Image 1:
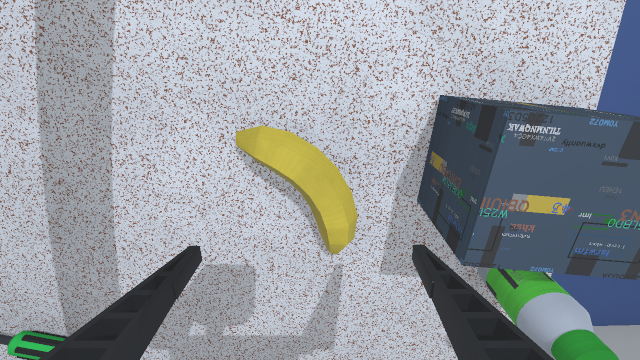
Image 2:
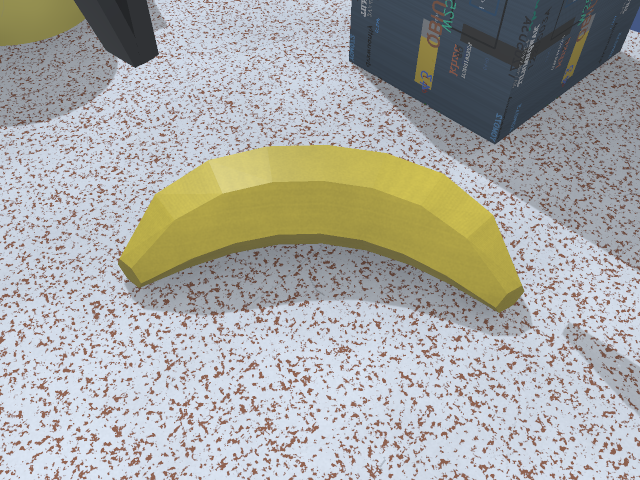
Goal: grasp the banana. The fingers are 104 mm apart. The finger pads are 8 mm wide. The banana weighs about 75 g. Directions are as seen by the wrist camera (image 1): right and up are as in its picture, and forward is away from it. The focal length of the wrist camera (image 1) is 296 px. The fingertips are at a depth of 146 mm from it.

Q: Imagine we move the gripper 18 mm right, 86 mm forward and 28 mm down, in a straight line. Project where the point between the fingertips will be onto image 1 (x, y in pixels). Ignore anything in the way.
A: [334, 260]

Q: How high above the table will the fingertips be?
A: 27 mm

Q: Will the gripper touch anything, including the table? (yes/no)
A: no

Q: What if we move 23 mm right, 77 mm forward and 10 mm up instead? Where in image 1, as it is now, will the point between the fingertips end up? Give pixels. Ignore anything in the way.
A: [341, 213]

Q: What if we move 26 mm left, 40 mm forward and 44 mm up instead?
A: [267, 166]
